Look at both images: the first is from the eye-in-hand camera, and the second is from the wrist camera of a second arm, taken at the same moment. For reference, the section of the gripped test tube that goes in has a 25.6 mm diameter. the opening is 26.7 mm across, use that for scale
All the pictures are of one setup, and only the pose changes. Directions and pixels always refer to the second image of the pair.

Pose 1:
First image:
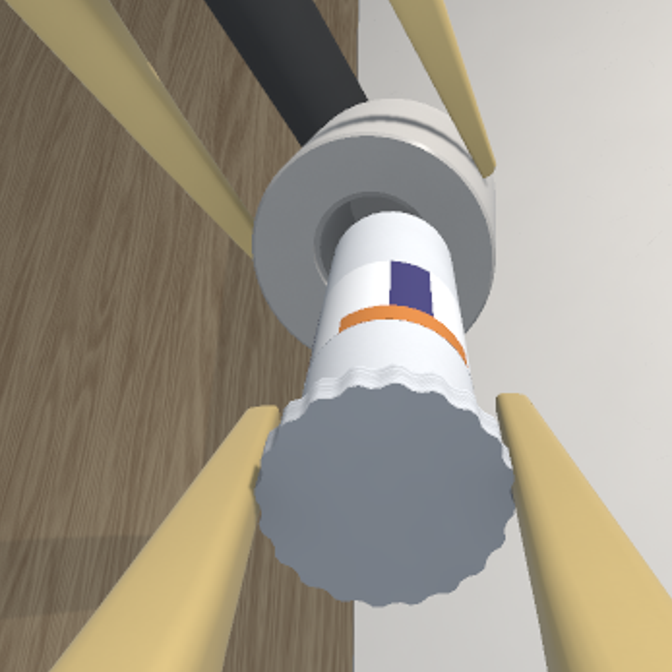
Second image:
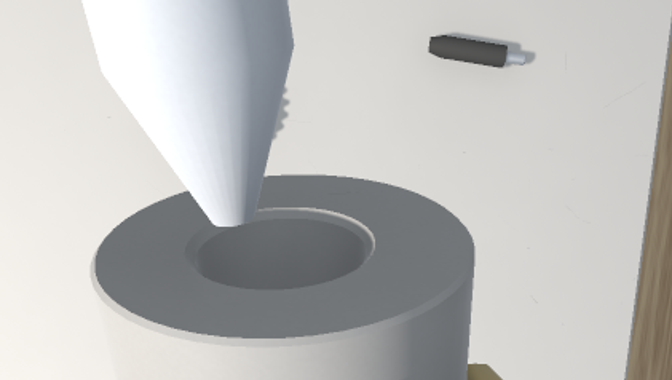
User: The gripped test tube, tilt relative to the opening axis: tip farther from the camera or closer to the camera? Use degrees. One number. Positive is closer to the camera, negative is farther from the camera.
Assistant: +3
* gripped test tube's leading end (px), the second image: [233, 218]
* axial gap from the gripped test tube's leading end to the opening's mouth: 5.1 mm

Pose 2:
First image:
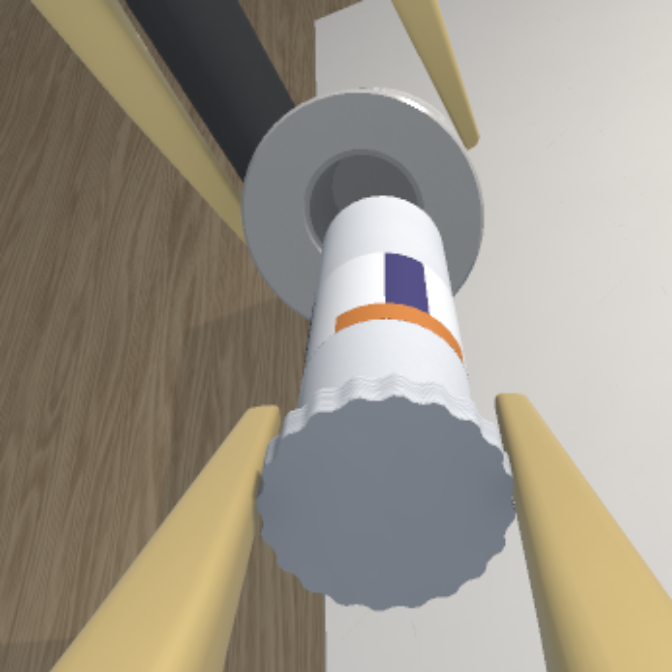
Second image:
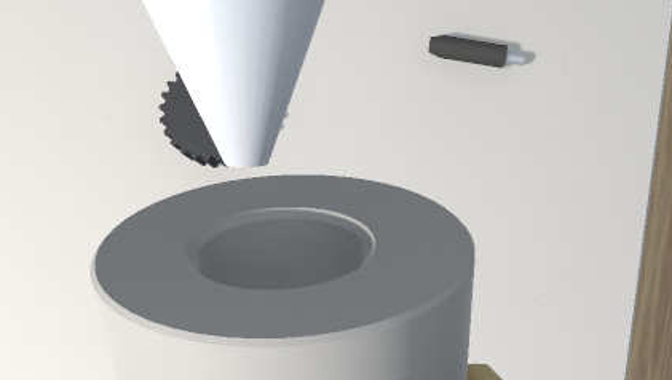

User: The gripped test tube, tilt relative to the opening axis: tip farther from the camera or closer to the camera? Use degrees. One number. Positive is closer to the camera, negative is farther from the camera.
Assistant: +10
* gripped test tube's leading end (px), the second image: [246, 163]
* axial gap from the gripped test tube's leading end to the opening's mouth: 11.8 mm

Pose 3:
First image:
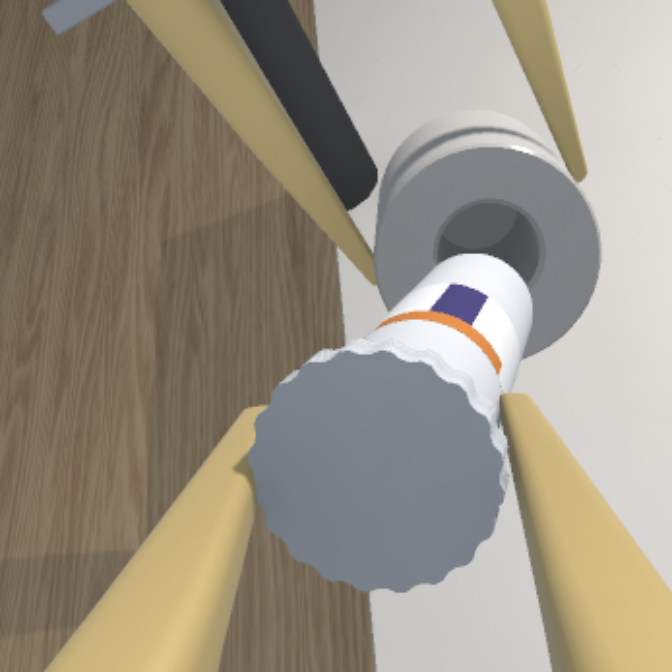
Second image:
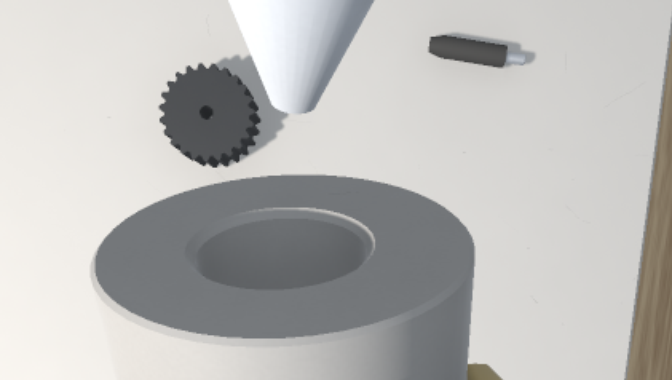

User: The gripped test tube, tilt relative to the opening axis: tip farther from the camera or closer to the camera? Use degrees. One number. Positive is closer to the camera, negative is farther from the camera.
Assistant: -12
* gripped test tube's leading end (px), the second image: [293, 102]
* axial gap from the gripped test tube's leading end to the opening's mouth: 21.2 mm

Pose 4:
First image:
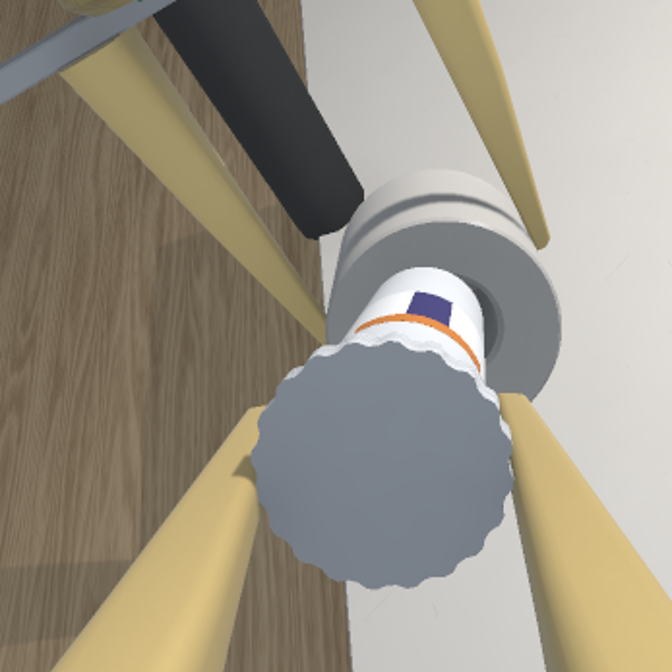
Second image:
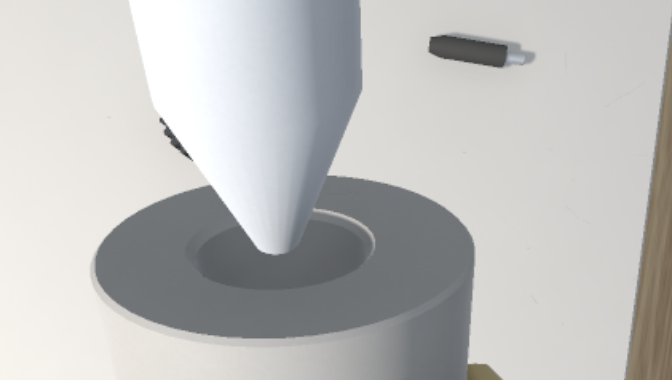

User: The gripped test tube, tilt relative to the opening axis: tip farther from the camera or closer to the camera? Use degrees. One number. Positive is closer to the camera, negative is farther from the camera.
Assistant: -11
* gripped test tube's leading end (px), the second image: [277, 240]
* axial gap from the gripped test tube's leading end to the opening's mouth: 4.5 mm

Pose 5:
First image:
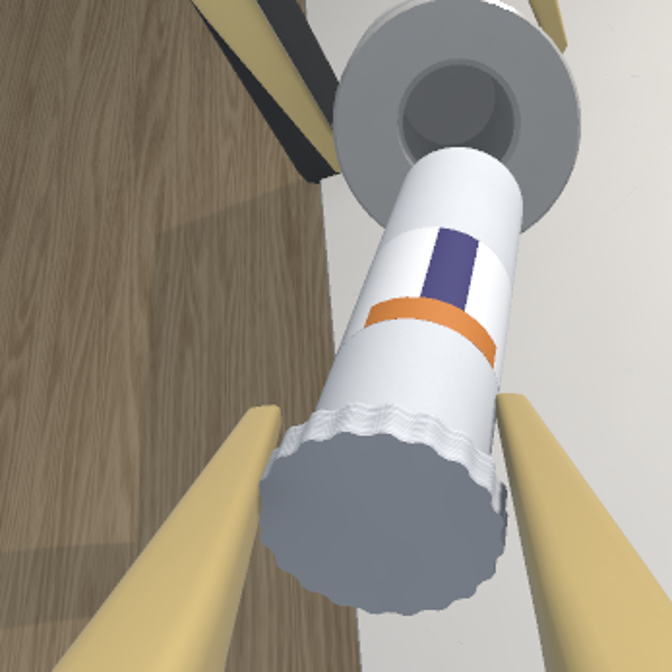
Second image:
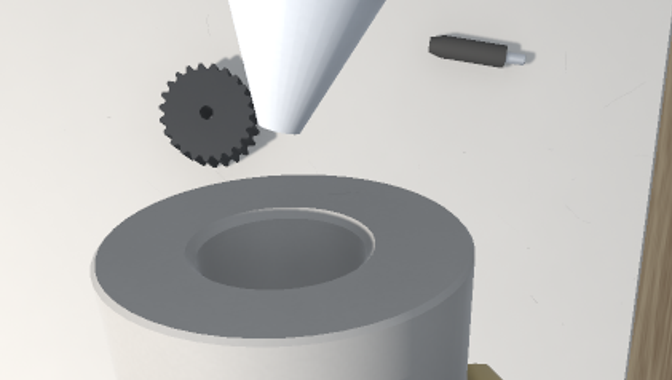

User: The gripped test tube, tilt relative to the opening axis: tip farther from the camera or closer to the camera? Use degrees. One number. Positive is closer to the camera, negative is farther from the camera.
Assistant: +6
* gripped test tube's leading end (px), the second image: [279, 128]
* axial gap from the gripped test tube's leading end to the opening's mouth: 16.1 mm

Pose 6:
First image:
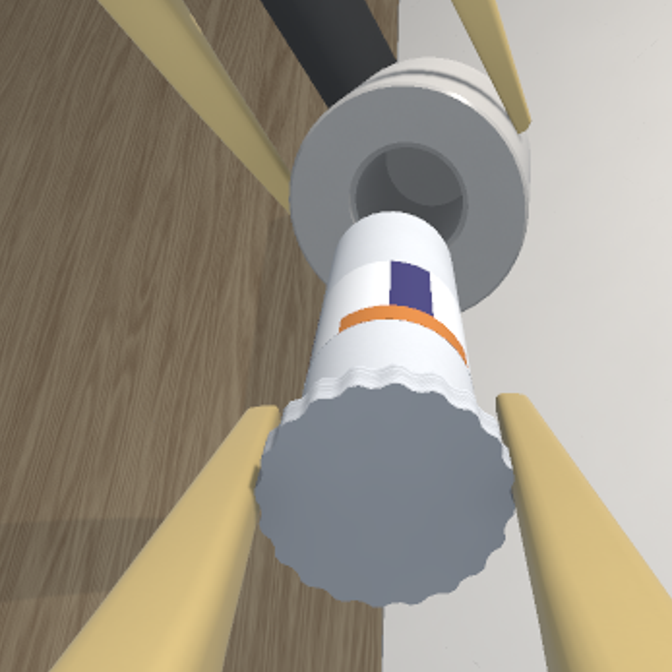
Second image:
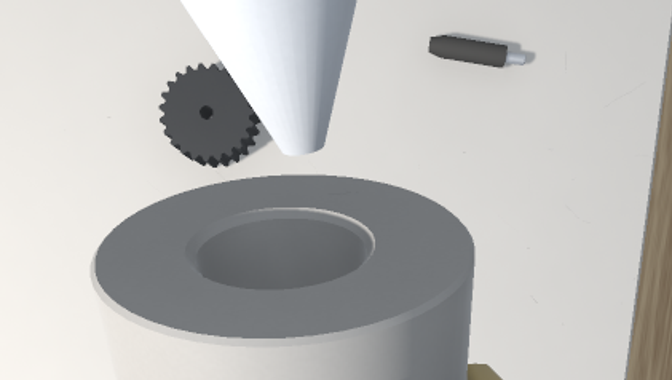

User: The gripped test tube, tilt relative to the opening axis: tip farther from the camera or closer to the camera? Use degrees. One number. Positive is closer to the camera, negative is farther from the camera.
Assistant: +3
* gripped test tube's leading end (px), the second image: [303, 148]
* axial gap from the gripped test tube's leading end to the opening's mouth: 13.6 mm
